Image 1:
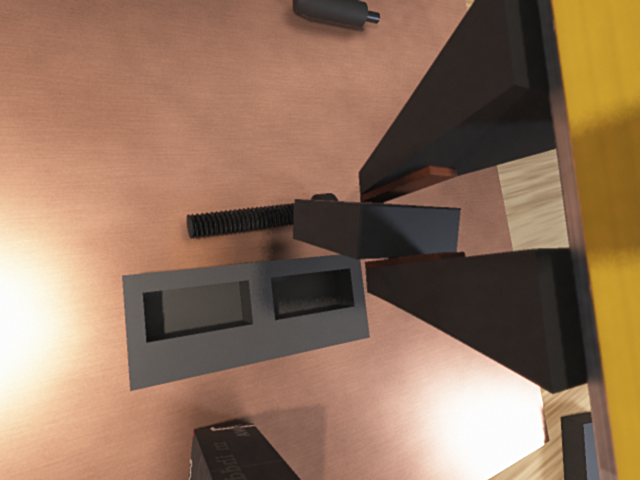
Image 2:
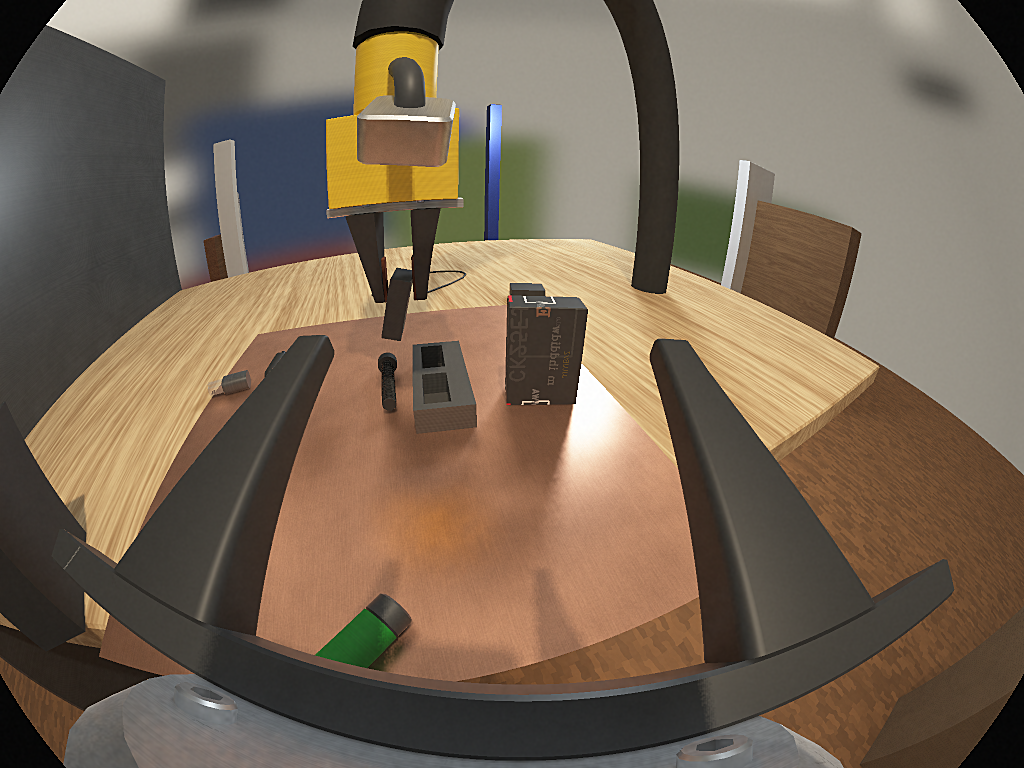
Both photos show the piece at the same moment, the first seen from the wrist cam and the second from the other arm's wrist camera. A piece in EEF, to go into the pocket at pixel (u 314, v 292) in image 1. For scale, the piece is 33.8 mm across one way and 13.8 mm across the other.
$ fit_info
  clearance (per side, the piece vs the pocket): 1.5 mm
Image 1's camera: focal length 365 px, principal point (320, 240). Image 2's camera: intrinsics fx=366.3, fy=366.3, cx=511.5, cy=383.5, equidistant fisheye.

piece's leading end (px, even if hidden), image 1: (335, 219)
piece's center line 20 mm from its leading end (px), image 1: (366, 224)
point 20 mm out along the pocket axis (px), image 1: (338, 293)
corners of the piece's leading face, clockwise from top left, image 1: (295, 200), (373, 204), (371, 236), (293, 237)
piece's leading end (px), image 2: (393, 330)
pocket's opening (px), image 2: (432, 356)
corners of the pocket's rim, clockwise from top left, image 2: (420, 346), (441, 345), (445, 366), (421, 368)
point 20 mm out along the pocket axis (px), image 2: (430, 331)
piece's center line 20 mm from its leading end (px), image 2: (397, 304)
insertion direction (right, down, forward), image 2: [-0.03, 0.86, 0.51]
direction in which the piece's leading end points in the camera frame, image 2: [-0.27, 0.85, 0.45]
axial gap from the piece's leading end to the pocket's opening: 22.7 mm
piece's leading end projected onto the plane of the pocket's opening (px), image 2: (397, 358)
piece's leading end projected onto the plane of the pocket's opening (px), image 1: (309, 228)
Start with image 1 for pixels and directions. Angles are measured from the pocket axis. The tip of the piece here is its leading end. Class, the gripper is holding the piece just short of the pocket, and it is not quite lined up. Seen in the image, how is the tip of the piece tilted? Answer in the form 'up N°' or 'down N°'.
up 14°
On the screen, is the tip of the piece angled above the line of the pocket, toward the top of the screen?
Yes
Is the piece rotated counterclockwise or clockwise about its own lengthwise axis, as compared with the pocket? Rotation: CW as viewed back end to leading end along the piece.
clockwise
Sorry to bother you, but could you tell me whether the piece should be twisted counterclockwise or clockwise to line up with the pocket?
Counterclockwise
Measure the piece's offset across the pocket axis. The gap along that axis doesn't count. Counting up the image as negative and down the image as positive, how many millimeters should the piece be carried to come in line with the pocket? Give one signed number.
+26.6 mm
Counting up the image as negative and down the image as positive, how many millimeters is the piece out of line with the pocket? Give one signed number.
-26.6 mm
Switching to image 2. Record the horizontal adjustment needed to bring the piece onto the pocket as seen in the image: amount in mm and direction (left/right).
26.7 mm right
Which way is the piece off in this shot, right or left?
It's off to the left.
